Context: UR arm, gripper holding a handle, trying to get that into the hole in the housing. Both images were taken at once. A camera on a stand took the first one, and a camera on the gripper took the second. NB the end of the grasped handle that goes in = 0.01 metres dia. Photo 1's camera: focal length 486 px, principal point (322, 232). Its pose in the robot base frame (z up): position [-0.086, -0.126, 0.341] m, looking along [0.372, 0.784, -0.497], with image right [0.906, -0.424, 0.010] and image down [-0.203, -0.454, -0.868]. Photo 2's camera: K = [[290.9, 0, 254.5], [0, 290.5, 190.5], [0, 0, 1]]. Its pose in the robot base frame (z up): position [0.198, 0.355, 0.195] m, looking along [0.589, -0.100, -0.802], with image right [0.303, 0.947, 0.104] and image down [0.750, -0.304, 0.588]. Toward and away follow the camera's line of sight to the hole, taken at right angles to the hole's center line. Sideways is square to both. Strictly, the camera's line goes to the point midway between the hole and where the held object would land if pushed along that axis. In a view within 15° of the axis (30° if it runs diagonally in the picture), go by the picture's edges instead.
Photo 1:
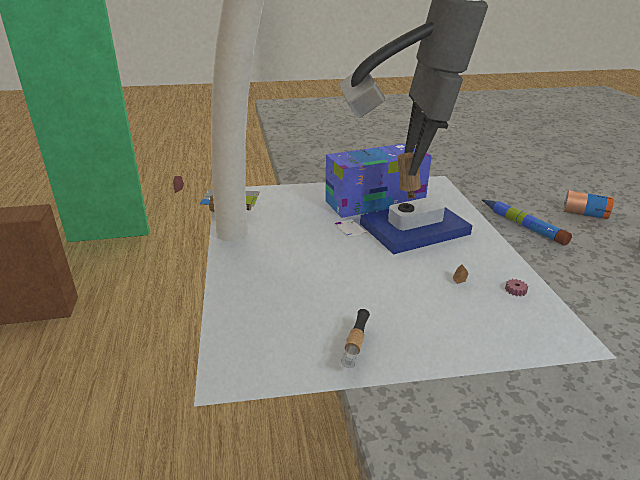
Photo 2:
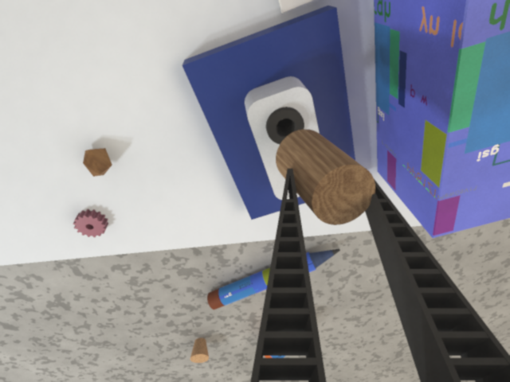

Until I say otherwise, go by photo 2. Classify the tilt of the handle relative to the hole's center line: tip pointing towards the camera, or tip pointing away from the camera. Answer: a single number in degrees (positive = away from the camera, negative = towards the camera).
6
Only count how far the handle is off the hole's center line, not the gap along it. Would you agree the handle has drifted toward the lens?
No
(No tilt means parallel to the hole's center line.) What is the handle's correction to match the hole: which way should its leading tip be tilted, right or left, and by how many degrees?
Right, 10 degrees
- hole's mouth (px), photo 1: (406, 206)
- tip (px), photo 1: (411, 197)
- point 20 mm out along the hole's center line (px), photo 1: (407, 193)
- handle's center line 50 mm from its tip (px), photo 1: (408, 162)
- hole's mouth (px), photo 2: (285, 127)
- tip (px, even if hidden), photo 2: (292, 147)
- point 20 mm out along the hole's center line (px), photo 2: (292, 143)
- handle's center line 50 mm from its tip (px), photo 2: (332, 185)
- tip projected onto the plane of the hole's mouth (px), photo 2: (288, 137)
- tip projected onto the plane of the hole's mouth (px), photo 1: (410, 205)
